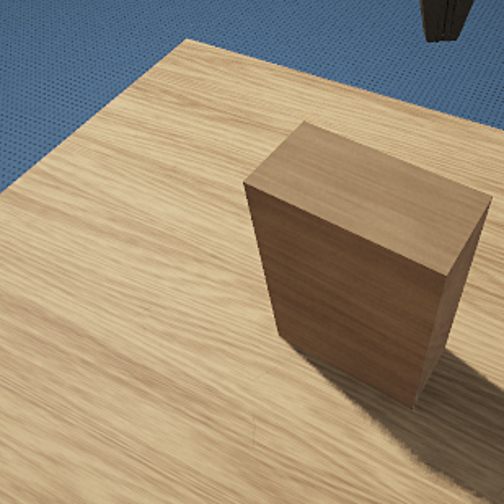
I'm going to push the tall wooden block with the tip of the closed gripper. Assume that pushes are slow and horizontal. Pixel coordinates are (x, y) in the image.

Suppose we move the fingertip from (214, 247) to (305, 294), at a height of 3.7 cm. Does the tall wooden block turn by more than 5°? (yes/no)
yes
